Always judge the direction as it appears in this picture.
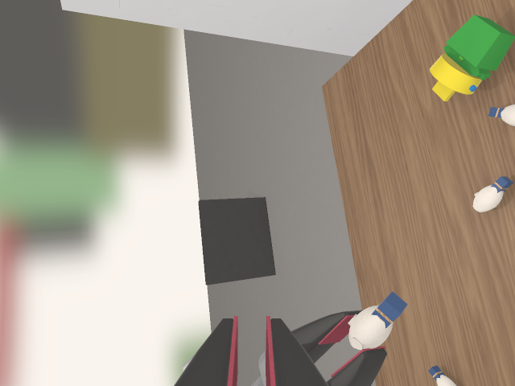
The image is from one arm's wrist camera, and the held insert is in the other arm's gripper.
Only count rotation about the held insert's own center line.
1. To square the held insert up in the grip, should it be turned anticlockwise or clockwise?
Clockwise
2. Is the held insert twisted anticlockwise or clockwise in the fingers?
Anticlockwise
